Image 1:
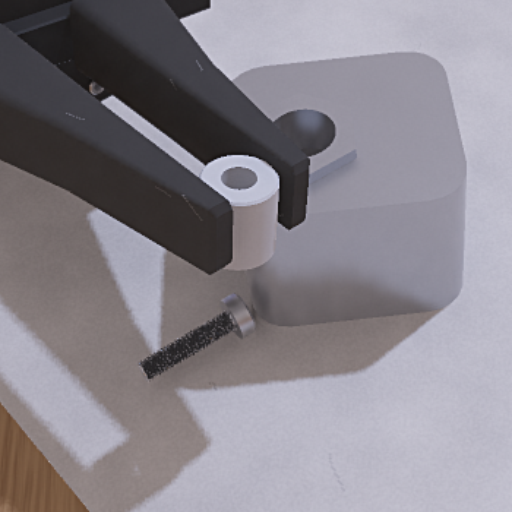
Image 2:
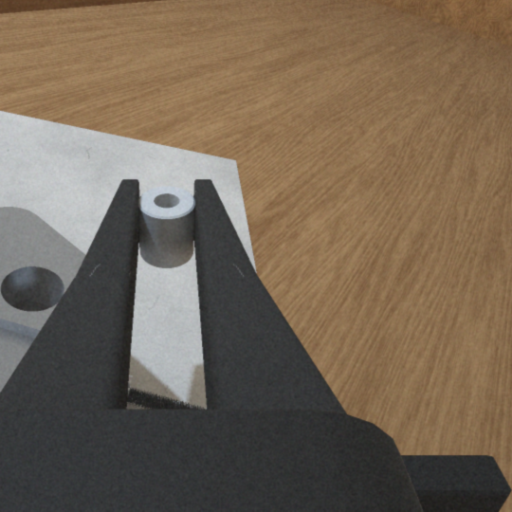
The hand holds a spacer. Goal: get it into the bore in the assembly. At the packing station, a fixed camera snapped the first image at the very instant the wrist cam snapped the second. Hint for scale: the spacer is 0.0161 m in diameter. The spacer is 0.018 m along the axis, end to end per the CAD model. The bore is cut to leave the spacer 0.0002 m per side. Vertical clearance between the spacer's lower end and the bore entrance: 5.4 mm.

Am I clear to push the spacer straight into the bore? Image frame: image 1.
Not yet. Tilt the spacer's upper end 10° left and 7° to the near side, pivoting on its leading end. Move the spacer 18.6 mm right and 34.9 mm to the far side. Then guide it straight in.
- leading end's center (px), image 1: (237, 243)
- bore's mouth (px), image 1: (301, 133)
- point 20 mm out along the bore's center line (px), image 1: (293, 69)
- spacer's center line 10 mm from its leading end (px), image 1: (238, 207)
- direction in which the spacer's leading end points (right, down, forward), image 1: [-0.10, 0.76, 0.64]
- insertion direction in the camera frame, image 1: [0.06, 0.65, 0.75]
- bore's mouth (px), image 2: (33, 287)
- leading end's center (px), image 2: (166, 250)
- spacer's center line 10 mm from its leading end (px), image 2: (166, 223)
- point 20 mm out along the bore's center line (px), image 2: (40, 228)
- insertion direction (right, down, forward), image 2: [-0.22, 0.84, 0.49]
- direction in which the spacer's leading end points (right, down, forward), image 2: [0.00, 0.86, 0.51]
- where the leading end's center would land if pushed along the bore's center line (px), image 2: (162, 263)
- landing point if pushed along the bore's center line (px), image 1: (241, 259)
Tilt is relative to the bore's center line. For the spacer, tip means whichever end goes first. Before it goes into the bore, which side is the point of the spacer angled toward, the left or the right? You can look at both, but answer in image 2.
It's angled toward the right.
